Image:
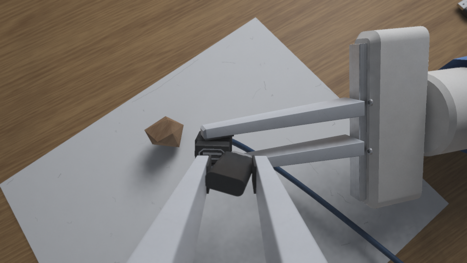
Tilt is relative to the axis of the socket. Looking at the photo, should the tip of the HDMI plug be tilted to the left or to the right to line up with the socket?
To the left.
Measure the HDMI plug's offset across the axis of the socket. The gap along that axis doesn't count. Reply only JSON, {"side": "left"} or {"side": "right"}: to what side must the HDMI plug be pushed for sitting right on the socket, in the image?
{"side": "left"}
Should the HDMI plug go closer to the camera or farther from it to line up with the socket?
Farther
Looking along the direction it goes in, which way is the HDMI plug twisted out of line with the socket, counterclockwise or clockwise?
It's twisted 11° clockwise out of line.
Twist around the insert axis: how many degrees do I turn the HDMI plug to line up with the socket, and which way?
11°, counterclockwise
